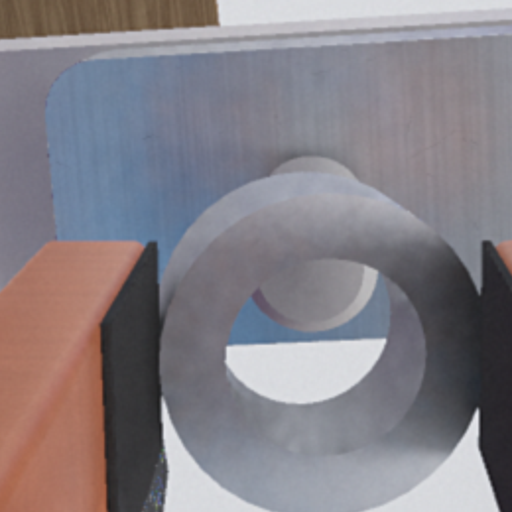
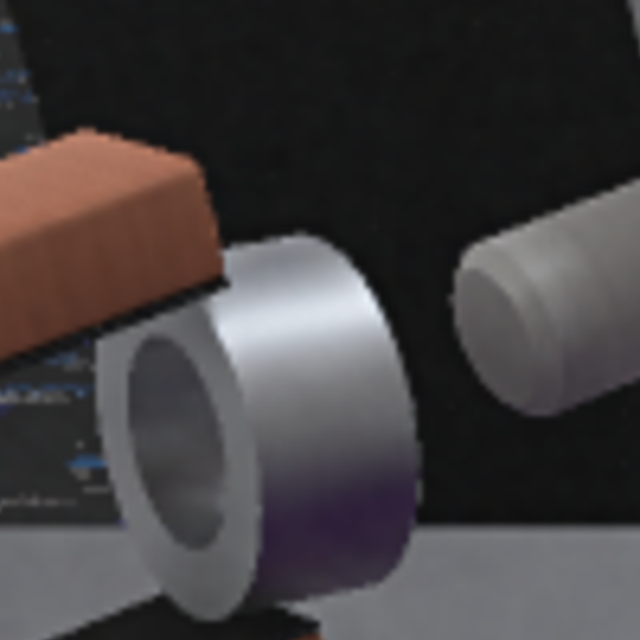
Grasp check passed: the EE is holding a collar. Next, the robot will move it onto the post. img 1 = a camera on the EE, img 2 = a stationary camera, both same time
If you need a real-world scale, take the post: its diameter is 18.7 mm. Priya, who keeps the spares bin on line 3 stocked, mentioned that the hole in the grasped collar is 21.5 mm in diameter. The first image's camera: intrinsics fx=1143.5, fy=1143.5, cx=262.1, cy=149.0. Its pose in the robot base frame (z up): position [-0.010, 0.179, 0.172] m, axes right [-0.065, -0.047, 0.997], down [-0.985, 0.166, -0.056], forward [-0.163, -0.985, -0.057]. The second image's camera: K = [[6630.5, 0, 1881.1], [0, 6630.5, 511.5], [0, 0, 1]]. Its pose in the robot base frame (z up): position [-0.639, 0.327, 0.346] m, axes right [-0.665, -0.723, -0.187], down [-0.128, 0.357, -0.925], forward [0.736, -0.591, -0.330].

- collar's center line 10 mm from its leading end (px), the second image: (241, 429)
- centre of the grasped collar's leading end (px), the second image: (334, 410)
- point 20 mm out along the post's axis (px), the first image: (309, 316)
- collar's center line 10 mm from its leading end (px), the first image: (316, 340)
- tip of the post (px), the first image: (310, 270)
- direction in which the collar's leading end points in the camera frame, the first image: [-0.11, -0.12, 0.99]
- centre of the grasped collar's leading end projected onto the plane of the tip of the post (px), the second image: (497, 344)

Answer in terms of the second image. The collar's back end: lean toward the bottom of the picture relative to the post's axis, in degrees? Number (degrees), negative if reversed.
-9.7
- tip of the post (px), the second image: (494, 337)
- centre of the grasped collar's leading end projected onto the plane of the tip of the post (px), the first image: (304, 273)
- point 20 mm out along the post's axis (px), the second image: (322, 406)
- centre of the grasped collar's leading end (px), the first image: (303, 317)
